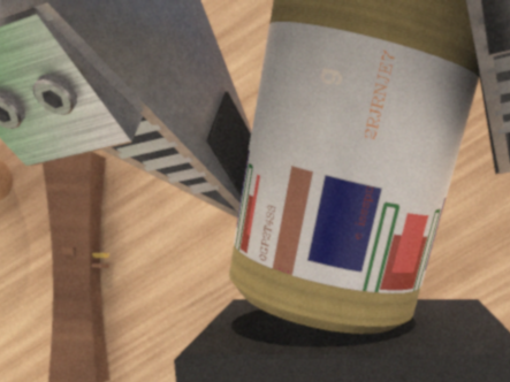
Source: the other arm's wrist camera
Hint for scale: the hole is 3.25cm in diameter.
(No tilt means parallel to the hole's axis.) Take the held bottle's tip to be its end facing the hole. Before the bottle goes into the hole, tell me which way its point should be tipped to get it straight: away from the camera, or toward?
Toward
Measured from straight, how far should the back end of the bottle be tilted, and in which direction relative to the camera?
5°, away from the camera
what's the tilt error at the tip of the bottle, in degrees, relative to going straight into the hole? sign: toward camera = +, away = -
-5°
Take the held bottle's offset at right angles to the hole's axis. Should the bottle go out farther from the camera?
Yes
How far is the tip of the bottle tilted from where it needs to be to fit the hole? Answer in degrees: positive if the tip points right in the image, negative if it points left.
-13°
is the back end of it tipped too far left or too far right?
right
